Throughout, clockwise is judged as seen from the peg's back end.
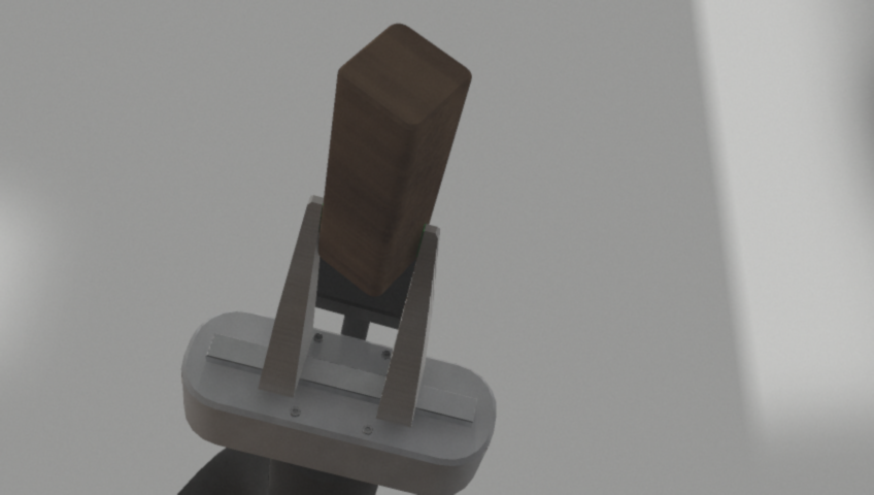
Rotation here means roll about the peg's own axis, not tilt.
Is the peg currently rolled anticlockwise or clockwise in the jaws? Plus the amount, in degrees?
anticlockwise, 26°
